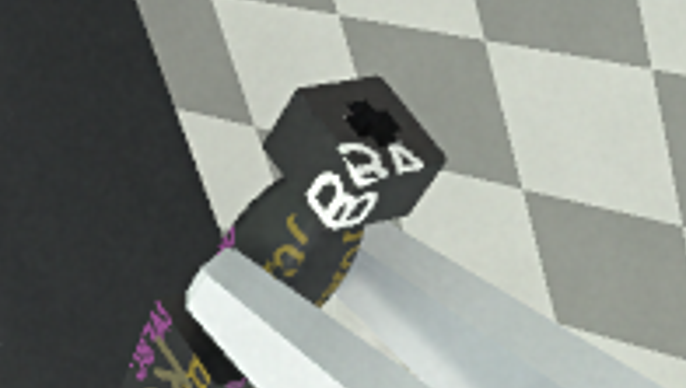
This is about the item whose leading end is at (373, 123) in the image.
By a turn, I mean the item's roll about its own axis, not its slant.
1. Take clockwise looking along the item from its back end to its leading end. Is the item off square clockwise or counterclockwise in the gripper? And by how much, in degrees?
Counterclockwise, 20.3°
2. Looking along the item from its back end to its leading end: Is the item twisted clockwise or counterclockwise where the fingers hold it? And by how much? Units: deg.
Counterclockwise, 20.3°
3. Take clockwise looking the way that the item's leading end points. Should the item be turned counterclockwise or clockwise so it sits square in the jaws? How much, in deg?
Clockwise, 20.3°
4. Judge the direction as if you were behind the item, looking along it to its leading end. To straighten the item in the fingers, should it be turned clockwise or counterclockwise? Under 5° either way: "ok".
Clockwise
